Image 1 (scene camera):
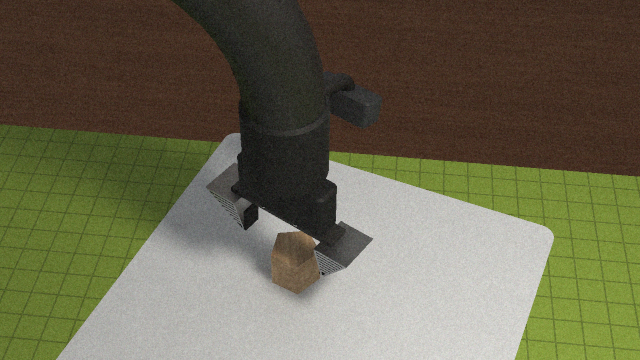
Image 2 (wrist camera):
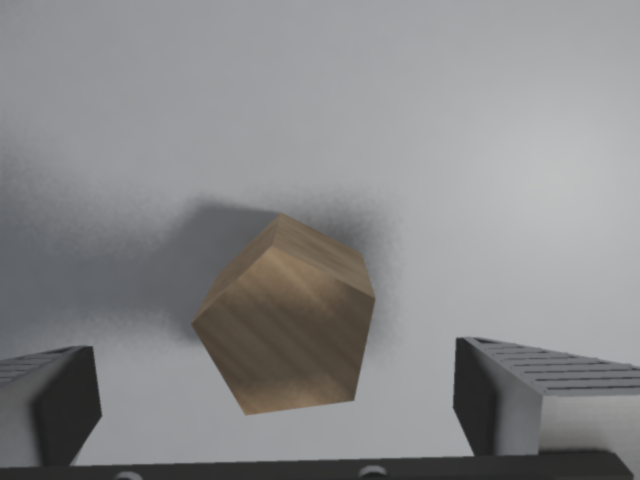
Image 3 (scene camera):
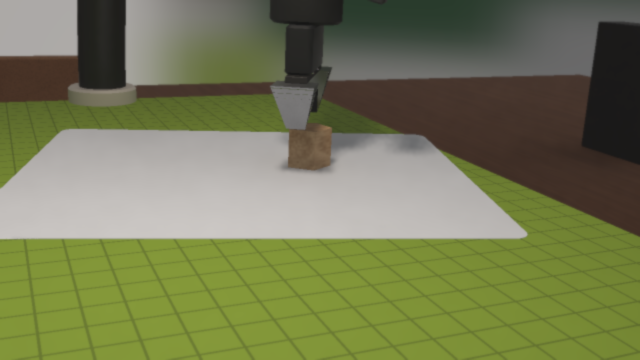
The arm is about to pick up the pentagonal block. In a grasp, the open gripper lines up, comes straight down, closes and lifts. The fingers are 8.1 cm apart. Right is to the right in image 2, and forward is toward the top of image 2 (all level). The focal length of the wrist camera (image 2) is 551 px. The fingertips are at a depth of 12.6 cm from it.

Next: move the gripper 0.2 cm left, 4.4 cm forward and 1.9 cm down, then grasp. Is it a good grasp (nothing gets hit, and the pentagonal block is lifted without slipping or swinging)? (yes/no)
no

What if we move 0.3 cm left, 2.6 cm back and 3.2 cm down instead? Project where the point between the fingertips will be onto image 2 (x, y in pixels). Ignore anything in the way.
(275, 405)

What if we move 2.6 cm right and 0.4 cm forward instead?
(392, 361)

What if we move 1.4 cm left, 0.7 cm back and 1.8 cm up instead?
(200, 455)

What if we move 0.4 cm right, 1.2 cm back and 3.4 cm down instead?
(298, 358)
